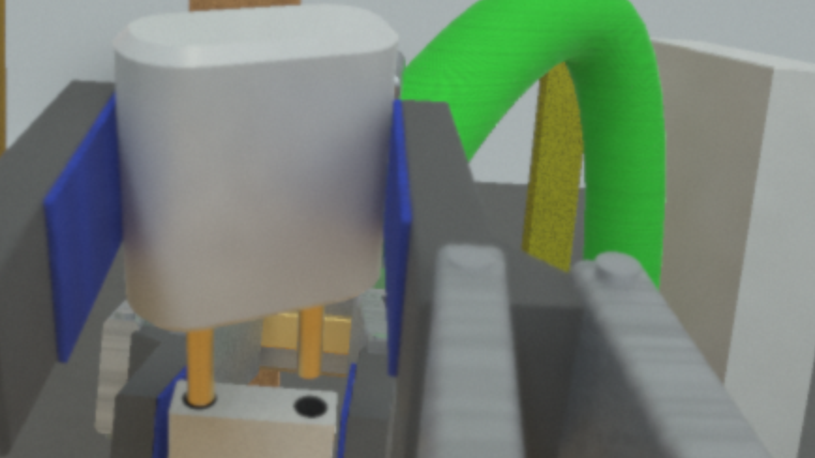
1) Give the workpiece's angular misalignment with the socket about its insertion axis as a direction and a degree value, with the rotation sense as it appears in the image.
anticlockwise 25 deg

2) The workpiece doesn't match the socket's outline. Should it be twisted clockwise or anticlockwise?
clockwise

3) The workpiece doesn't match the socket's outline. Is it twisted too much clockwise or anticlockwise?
anticlockwise

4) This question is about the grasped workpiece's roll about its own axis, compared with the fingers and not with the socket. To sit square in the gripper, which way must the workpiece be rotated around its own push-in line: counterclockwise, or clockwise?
It must be rotated clockwise, by 25 degrees.

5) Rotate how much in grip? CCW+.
-25°

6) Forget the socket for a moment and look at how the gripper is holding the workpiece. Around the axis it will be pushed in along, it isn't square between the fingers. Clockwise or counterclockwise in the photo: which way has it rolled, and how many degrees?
counterclockwise, 25 degrees

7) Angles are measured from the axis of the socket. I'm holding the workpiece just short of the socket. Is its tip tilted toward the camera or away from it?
Toward the camera.

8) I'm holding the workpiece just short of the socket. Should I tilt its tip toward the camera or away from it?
Away from the camera.

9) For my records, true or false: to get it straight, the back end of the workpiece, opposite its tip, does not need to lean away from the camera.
True

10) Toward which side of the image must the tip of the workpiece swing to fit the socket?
Left

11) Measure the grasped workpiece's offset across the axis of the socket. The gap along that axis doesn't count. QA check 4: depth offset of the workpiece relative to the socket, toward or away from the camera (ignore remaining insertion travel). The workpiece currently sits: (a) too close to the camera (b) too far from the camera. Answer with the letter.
a
